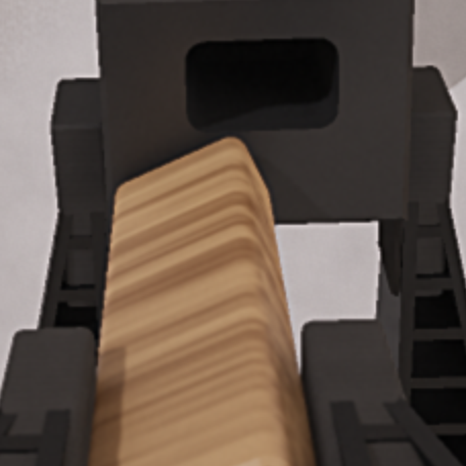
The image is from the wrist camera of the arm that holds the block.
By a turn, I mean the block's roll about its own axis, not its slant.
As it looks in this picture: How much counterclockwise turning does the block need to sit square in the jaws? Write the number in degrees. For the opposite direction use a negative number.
-24
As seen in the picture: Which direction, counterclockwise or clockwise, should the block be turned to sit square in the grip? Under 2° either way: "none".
Clockwise
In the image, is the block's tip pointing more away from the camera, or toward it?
Away
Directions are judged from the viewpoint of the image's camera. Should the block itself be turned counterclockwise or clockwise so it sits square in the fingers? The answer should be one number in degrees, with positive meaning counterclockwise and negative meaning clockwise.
-24
